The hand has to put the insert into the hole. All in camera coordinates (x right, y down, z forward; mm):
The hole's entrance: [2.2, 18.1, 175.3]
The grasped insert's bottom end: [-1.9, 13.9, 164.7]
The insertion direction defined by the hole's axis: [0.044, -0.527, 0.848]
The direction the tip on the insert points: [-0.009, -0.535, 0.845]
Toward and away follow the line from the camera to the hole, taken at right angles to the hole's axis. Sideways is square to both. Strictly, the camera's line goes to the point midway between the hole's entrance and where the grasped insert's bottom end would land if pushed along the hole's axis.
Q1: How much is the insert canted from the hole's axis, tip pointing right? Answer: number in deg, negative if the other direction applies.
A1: -3
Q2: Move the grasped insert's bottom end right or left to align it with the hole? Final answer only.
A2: Right
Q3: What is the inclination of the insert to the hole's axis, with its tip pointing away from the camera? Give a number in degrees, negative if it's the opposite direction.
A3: 0
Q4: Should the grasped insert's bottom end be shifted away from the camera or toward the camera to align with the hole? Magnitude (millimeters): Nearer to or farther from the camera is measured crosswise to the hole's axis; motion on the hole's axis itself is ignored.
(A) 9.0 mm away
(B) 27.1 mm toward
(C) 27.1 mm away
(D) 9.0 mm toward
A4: A
